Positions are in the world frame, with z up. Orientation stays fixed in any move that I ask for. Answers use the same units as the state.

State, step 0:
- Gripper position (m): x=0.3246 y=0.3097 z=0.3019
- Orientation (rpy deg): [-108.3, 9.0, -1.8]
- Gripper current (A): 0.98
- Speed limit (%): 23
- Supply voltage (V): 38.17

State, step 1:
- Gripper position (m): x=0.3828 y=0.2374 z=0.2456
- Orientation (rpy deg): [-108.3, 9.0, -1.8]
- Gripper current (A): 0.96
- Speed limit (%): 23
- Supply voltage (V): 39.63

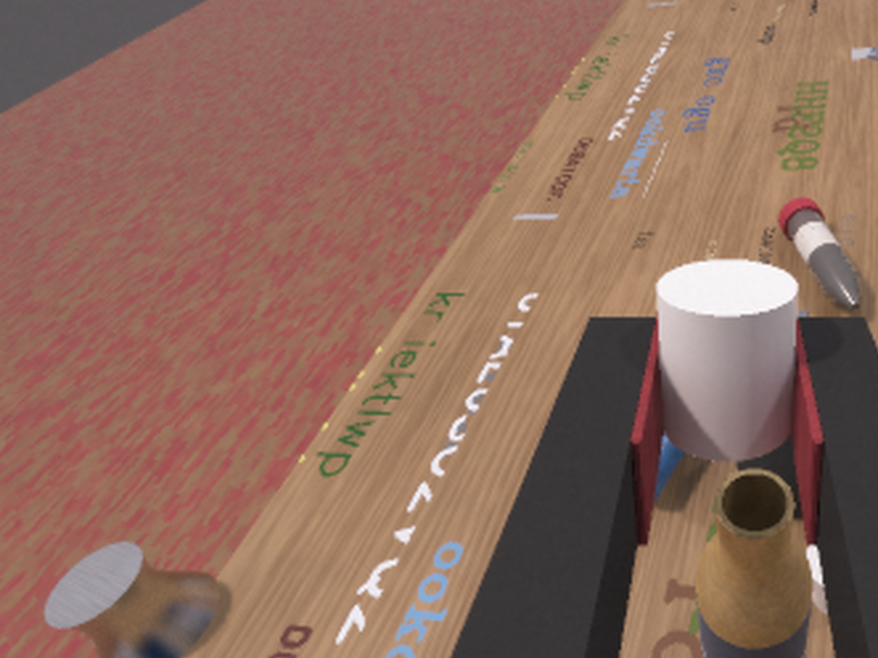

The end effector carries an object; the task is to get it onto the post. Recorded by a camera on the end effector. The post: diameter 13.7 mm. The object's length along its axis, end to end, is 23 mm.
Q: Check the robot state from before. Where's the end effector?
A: x=0.3828 y=0.2374 z=0.2456
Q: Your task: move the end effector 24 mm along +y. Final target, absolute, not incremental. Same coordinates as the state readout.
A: x=0.3828 y=0.2614 z=0.2456
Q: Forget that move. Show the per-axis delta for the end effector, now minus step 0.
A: x=0.0582 y=-0.0723 z=-0.0563
